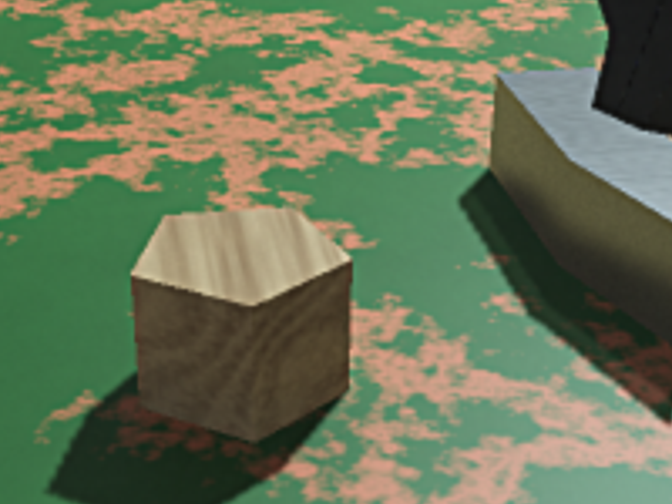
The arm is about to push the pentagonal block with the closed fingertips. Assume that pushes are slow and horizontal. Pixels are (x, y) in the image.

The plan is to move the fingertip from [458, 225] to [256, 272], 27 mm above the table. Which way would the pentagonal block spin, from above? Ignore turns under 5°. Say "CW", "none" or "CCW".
none
